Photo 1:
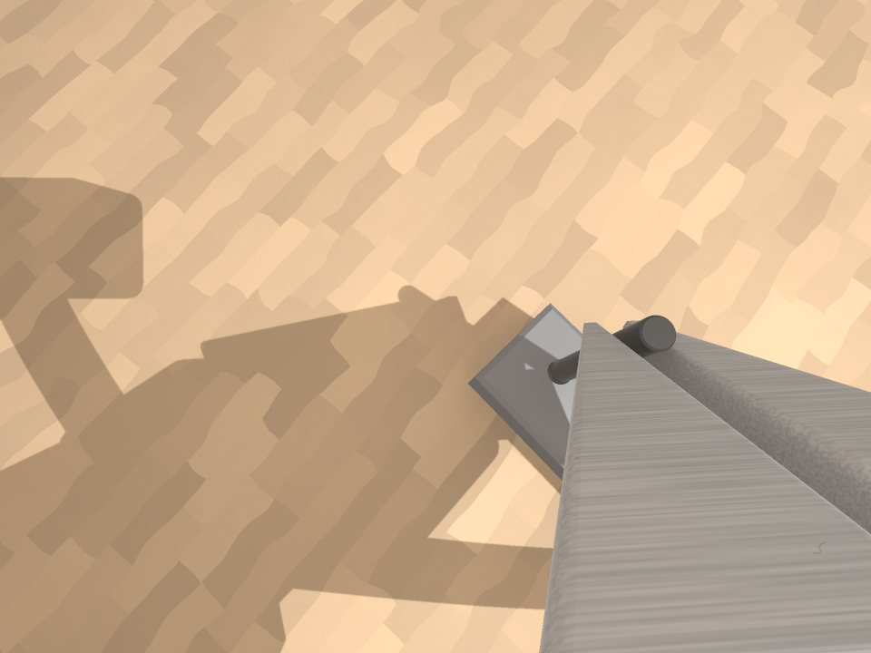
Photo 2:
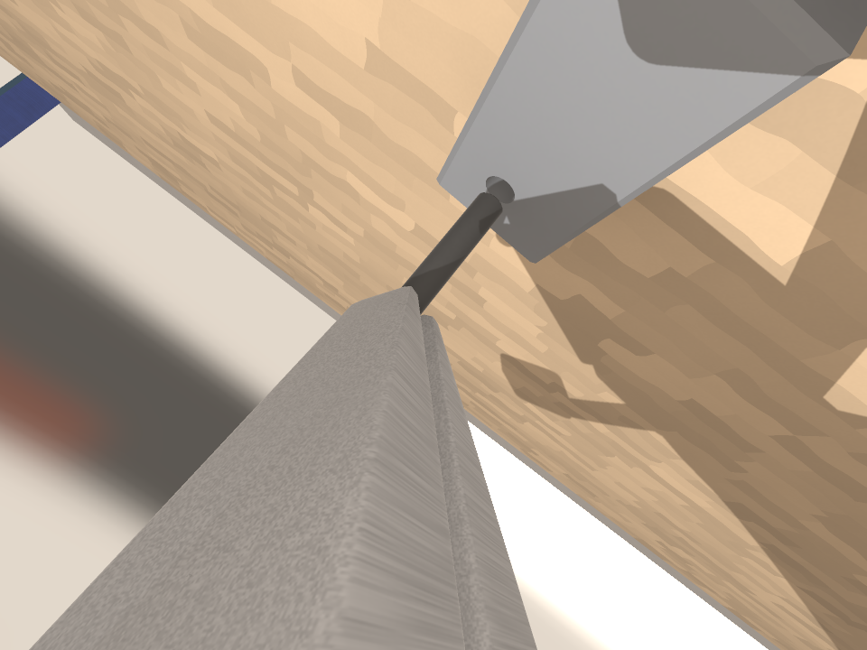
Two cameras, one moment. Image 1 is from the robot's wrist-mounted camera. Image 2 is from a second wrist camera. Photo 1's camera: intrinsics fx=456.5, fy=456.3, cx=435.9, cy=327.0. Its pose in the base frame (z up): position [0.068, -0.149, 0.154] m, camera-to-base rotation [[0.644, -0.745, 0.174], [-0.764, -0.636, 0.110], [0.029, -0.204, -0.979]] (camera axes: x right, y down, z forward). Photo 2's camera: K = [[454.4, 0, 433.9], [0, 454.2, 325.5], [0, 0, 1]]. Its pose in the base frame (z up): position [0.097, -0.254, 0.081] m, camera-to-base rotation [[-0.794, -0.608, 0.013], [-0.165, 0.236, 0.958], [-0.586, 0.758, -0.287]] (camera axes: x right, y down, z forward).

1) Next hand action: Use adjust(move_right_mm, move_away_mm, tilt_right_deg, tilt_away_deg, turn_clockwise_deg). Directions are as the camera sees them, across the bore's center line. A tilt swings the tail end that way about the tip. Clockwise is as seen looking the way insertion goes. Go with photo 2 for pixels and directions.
adjust(-0.3, -0.2, 0, 0, 0)
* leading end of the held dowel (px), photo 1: [562, 370]
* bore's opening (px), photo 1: [560, 371]
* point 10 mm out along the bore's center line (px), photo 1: [570, 367]
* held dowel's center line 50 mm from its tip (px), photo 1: [647, 337]
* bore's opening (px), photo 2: [500, 190]
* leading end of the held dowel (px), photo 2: [491, 203]
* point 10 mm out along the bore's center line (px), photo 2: [474, 222]
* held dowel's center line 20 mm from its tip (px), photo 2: [435, 270]
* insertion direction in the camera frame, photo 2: [0.59, -0.76, 0.29]
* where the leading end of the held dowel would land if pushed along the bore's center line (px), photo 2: [500, 191]
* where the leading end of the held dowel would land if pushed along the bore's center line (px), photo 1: [559, 372]
